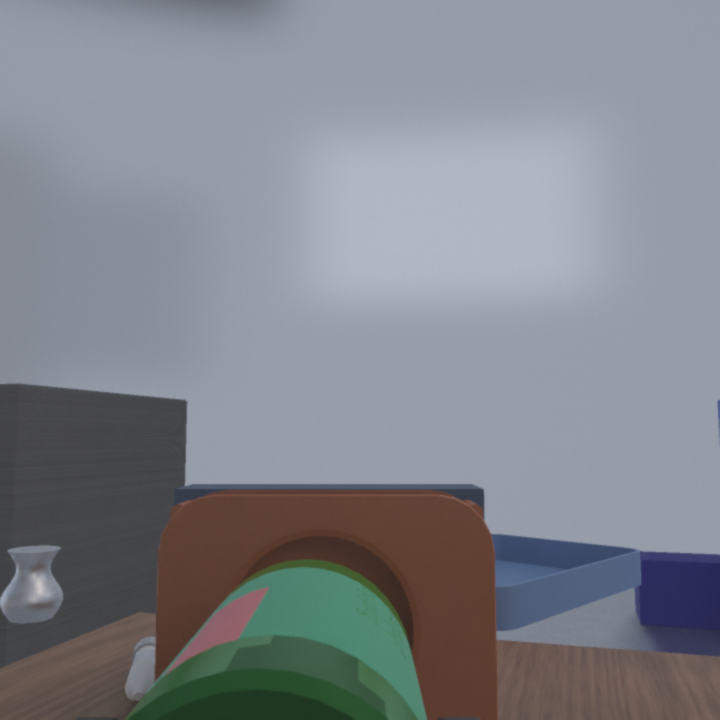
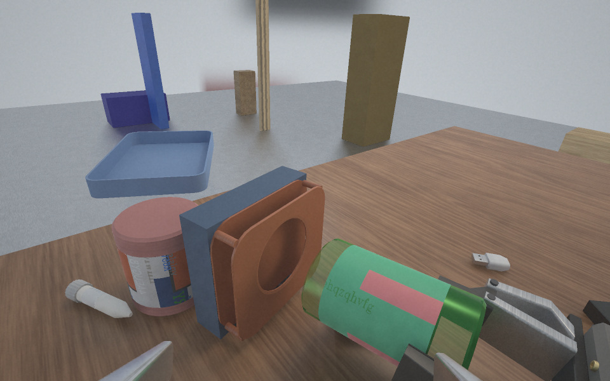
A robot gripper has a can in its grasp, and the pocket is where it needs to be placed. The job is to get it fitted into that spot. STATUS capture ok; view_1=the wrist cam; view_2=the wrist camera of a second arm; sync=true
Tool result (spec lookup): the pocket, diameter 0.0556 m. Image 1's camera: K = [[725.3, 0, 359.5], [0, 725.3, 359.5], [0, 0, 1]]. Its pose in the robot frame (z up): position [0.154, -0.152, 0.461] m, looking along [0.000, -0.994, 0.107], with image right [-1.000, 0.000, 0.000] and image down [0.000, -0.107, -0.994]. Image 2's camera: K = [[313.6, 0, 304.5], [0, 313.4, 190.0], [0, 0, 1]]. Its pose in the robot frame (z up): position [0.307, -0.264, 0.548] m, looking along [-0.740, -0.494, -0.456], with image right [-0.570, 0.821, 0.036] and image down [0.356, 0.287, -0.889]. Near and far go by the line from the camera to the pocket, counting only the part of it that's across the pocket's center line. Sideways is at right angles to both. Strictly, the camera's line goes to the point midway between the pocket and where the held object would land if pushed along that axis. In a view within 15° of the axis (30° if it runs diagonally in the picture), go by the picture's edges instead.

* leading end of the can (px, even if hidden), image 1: (306, 664)
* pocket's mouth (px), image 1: (319, 632)
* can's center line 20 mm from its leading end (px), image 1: (300, 692)
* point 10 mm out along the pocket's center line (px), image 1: (317, 641)
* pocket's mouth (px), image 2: (285, 254)
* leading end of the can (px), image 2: (322, 274)
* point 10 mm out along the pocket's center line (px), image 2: (296, 260)
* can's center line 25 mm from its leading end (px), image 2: (356, 291)
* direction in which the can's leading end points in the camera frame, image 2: [-0.82, -0.29, 0.49]
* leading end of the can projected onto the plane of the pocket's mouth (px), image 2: (283, 255)
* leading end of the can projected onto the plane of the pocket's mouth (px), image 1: (314, 630)

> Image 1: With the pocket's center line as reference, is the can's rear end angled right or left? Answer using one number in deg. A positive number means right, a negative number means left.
0

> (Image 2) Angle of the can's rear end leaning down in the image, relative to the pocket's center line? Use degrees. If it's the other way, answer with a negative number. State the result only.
0

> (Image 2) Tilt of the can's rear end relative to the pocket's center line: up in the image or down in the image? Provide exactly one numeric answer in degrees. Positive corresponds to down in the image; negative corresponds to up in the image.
0

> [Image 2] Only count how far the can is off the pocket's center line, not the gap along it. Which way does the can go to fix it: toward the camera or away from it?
Away from the camera, 1.4 mm.

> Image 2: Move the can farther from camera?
Yes
